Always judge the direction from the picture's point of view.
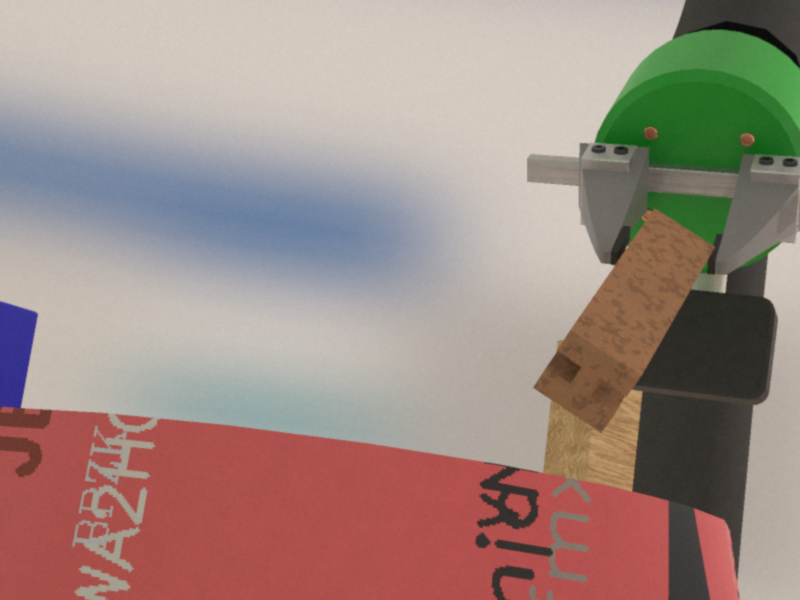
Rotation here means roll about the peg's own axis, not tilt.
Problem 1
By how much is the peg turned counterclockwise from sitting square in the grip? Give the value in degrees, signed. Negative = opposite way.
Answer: -28
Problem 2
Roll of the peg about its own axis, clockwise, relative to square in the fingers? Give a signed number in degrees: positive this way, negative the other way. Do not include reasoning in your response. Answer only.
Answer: +28
